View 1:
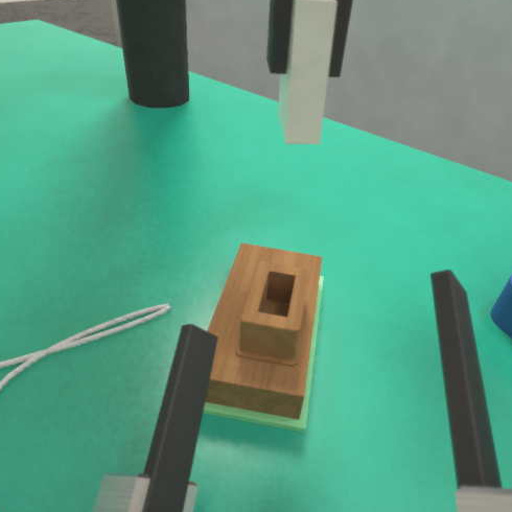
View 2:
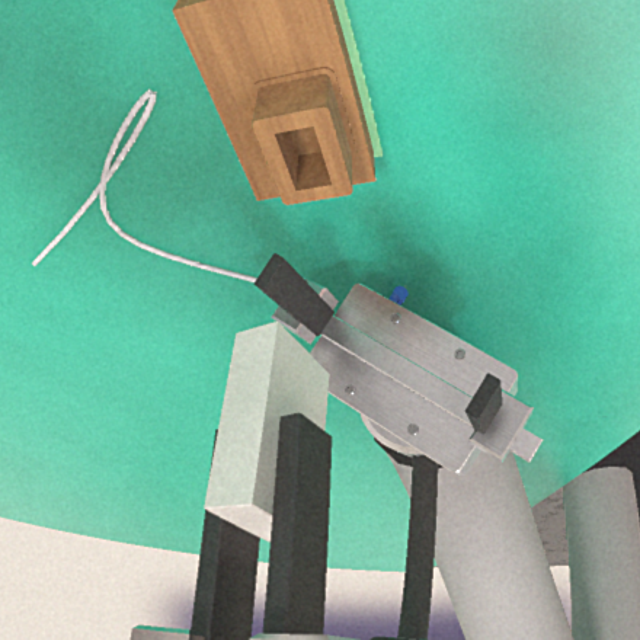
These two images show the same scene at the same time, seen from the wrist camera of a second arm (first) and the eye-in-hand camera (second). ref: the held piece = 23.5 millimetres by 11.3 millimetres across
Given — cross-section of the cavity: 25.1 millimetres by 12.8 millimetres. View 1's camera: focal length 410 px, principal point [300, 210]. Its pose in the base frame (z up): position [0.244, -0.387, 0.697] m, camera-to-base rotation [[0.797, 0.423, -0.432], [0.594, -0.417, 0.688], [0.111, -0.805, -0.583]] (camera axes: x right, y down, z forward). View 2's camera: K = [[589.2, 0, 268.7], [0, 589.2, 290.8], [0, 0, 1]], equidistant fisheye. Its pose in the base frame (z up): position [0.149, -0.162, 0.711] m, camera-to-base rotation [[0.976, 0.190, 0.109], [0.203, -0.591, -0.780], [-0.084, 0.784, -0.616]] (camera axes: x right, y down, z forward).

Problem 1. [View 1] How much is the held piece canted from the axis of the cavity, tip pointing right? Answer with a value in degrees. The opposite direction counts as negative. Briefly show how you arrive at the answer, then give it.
Tip at [297, 129]
30 mm back along its center line: [305, 37]
If it were straight, that would be at [308, 38]
The difference has a component of 2.6 px left
At about 3.29 px/mm, that's 2.6 / 3.29 = 0.8 mm
Its tail end leans asin(0.8 / 30) = 2° that way, so its tip points right
So: +2

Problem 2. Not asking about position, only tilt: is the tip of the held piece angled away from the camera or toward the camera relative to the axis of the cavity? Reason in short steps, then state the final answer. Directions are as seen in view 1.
If it were straight, the held piece would be seen about 65° from end-on
It's seen about 67° from end-on
Its tail end leans 67 - 65 = 2° away from the camera, so its tip points toward the camera
So: Toward

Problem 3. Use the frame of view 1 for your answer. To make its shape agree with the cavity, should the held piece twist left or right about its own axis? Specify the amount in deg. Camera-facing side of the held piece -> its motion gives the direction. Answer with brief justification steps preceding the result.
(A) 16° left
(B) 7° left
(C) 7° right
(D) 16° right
Across its tip, its midline runs from [281, 129] to [313, 130]
Matched to the cavity, that would run from [281, 127] to [313, 132]
So it's rolled about 16° right
So: A

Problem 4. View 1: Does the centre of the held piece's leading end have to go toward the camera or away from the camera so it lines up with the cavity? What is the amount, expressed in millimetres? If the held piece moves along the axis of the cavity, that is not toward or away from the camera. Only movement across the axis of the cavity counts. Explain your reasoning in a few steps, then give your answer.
View 1: tip at [297, 129], cavity at [277, 292]
View 2: tip at [284, 353], cavity at [304, 160]
Let g be the gap along the axis, d the offset away from view 1's camera, and s the offset to the right in view 1
s ≈ 0.4 mm
In view 1 it looks 55.6 mm out along the axis: 0.68 g + 0.74 d = 55.6
In view 2 it looks 45.0 mm out along the axis: 0.63 g - 0.71 d - 0.31 s = 45.0
Solving: g = 76.8 mm, d = 4.6 mm
So: Toward, 4.6 mm
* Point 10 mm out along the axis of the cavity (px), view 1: [279, 276]
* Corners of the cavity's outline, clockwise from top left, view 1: [269, 270], [295, 275], [287, 317], [257, 311]
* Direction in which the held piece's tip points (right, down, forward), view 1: [-0.09, 0.83, 0.56]
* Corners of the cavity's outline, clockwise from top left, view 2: [274, 133], [313, 126], [332, 184], [295, 191]
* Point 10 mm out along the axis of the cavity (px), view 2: [303, 179]
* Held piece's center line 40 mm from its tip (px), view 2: [263, 516]
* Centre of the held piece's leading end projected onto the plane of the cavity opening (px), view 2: [300, 149]
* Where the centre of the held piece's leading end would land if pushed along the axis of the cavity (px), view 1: [279, 285]
